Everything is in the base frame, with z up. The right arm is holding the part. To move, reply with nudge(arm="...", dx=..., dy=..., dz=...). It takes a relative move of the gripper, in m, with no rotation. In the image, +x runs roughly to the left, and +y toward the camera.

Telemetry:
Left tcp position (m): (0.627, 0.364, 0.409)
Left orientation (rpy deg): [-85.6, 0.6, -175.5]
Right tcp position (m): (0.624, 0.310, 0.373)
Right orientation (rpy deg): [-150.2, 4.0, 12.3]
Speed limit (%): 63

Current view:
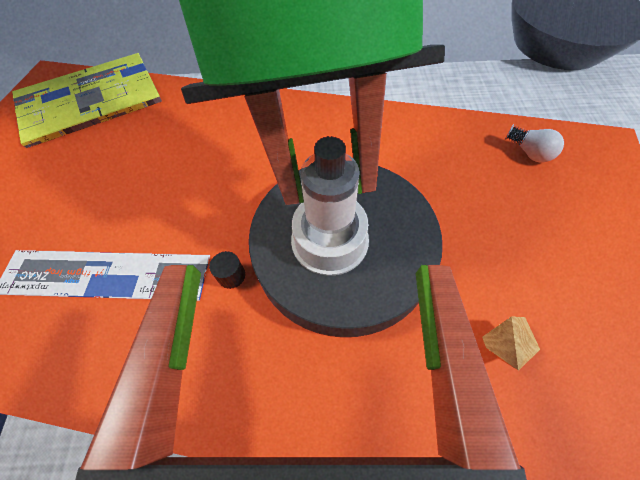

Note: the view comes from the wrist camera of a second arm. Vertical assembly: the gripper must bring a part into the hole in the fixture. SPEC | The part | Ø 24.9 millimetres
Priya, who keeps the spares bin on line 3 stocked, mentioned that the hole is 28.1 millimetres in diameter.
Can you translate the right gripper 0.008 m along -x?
nudge(arm="right", dx=-0.008, dy=0.000, dz=0.000)
